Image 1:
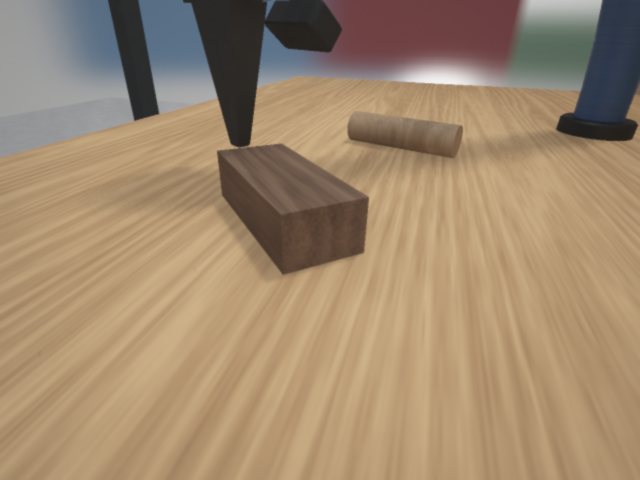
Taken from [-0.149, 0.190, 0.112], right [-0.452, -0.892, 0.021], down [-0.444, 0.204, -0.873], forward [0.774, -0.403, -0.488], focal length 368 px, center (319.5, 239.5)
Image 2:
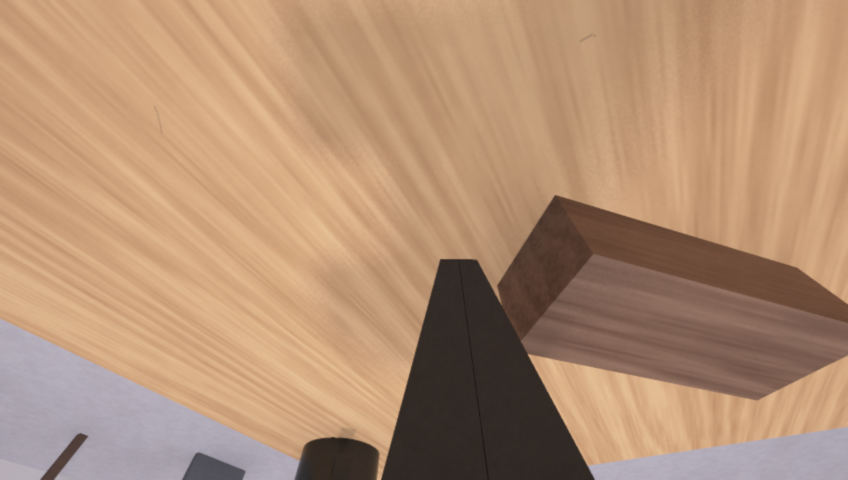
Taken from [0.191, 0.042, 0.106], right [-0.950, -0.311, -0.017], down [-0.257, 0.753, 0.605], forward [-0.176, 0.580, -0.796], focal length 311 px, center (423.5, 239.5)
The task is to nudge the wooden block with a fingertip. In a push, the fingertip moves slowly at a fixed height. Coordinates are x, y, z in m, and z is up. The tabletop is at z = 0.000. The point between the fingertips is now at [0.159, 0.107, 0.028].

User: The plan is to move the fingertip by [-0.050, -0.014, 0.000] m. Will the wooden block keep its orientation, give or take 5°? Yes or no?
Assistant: No

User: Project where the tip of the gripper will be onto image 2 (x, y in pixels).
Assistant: [610, 275]

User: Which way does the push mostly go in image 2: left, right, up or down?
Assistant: right
